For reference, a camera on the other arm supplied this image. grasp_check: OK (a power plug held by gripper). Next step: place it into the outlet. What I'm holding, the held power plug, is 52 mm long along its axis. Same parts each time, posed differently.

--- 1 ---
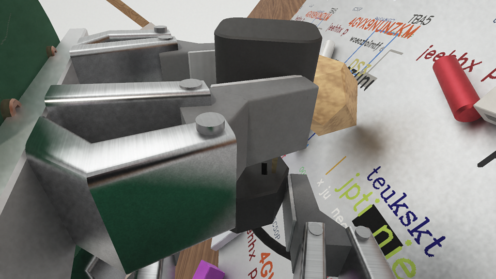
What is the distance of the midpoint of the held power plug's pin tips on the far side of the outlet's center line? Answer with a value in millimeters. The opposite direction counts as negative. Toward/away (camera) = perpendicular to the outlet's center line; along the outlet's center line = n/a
-1.2

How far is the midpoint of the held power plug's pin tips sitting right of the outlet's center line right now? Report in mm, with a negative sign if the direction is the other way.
+3.5

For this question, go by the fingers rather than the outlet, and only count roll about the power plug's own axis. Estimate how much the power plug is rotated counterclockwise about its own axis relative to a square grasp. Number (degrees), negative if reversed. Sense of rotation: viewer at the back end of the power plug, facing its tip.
-26

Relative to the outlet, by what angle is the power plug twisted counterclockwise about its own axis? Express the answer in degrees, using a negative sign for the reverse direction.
-2

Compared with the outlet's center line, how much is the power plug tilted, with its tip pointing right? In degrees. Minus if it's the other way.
0

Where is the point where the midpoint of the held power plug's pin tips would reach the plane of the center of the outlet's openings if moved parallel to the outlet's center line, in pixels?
(257, 170)

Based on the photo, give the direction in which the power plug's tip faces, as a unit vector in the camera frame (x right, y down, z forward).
[-0.03, 0.79, 0.62]

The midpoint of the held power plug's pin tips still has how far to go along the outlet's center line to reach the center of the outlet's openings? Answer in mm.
1.8 mm

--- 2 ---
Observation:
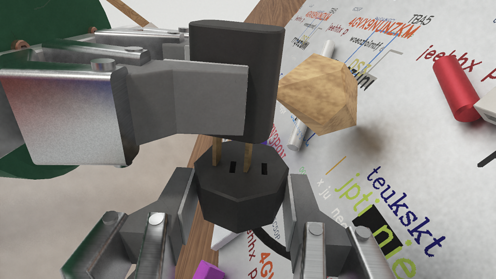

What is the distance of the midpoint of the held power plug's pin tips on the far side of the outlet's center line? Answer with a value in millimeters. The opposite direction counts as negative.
+0.7

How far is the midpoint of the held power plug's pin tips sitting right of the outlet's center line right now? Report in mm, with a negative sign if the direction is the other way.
-6.7

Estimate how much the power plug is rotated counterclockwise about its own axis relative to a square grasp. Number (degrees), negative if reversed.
-12

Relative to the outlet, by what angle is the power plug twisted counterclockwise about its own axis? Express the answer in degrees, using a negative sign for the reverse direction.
-12

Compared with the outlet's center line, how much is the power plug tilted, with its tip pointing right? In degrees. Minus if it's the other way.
-2

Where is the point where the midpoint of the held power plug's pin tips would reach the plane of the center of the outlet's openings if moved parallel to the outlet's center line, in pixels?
(231, 166)

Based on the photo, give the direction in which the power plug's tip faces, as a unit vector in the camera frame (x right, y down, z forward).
[-0.07, 0.87, 0.48]

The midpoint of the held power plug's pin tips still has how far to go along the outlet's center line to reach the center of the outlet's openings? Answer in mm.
0.5 mm

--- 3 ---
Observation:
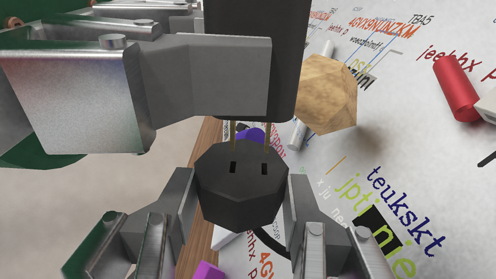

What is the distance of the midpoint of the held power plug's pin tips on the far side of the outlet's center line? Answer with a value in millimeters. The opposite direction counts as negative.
0.0

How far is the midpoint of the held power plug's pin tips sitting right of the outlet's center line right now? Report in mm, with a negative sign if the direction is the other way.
0.0

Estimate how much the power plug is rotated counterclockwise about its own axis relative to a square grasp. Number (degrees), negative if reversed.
0

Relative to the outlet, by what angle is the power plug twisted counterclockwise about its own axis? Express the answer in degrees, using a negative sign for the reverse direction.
0

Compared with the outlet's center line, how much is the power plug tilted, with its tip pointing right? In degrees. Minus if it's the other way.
0

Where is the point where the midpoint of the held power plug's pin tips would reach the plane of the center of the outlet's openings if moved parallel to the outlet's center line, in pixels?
(248, 167)

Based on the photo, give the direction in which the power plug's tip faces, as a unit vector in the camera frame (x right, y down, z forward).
[-0.04, 0.82, 0.57]

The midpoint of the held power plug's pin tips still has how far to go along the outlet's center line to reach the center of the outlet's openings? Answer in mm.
10.1 mm

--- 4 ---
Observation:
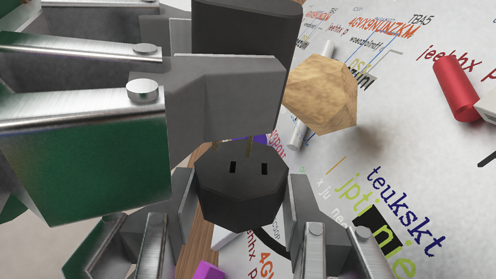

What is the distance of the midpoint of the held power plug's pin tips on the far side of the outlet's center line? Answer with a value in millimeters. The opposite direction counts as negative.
+0.5

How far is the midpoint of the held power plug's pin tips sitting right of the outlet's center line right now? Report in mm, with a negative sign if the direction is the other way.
-6.7

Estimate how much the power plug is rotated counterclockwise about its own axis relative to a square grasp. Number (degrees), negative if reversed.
-24

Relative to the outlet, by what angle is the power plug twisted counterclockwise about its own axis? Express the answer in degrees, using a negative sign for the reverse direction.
-6

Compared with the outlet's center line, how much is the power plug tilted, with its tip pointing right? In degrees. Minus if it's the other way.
-5

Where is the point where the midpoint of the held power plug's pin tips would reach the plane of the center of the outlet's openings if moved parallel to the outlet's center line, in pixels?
(231, 166)

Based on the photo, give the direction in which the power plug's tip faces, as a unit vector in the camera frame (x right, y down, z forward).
[-0.13, 0.77, 0.63]

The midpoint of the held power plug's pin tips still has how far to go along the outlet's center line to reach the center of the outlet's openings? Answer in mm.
8.5 mm

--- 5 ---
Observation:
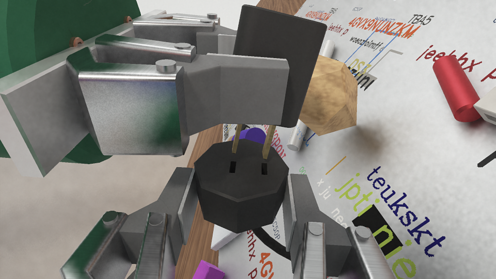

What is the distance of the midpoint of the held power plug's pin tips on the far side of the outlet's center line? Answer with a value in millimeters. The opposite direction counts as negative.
+4.8

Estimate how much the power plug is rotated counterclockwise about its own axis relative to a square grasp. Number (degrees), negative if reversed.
+1

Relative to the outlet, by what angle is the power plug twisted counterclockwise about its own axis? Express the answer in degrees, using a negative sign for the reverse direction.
+2

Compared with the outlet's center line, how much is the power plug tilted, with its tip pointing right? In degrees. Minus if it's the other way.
-10

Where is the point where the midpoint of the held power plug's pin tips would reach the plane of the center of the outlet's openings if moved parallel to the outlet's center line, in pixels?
(248, 160)

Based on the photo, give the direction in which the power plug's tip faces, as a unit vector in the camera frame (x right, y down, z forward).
[-0.22, 0.90, 0.39]

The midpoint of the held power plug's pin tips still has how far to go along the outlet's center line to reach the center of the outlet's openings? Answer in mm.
3.8 mm

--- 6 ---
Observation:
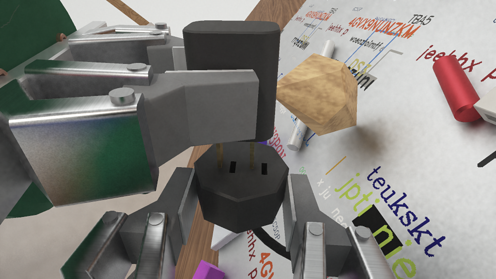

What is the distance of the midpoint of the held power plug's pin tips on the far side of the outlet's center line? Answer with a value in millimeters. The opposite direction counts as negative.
+1.5

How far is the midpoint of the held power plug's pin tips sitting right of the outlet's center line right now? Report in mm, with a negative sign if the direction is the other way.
-5.0

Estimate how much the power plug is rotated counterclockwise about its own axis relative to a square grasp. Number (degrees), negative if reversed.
-12

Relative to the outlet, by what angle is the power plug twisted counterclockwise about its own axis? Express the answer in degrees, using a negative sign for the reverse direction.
0

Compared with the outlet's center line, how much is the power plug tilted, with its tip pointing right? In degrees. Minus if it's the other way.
+2

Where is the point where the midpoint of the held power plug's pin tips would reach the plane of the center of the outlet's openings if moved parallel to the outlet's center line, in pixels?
(236, 165)

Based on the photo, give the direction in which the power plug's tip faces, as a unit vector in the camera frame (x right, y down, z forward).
[0.00, 0.84, 0.54]

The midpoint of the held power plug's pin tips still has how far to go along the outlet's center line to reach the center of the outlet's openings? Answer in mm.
0.5 mm

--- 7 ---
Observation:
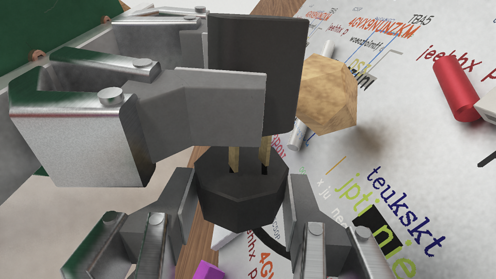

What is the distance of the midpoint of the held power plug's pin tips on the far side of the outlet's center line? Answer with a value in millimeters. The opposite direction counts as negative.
-2.8

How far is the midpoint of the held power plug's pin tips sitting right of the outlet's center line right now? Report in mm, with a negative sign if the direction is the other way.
0.0

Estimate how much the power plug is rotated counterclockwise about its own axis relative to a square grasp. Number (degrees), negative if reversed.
+29

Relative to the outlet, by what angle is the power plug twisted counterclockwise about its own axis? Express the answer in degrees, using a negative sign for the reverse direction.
+26

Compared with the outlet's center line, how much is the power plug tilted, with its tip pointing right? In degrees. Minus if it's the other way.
-1

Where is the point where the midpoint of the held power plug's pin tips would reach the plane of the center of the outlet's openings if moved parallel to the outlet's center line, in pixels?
(248, 172)

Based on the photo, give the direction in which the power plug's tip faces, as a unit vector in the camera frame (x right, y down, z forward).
[-0.05, 0.89, 0.46]

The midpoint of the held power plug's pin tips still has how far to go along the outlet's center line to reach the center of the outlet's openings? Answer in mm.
3.6 mm

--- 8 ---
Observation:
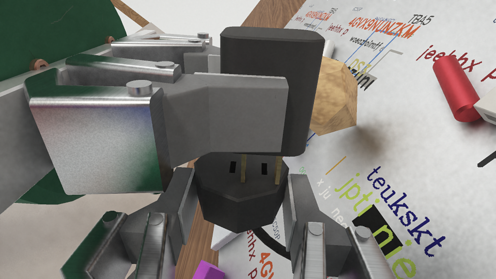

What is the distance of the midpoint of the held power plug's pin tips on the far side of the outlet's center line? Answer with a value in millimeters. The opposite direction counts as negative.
-6.3

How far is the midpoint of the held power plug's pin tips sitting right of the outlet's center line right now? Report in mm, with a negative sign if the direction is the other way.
+4.7

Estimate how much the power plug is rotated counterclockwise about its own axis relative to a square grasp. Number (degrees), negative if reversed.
0

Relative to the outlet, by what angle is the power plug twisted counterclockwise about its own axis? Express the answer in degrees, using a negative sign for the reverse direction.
0

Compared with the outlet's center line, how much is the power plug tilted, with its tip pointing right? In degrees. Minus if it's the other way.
0

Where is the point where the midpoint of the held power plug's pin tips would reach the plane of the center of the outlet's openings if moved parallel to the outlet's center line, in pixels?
(259, 179)

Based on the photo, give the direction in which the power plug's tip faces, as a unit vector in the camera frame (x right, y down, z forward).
[-0.04, 0.86, 0.51]

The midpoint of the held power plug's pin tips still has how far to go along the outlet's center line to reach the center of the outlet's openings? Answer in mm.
0.4 mm
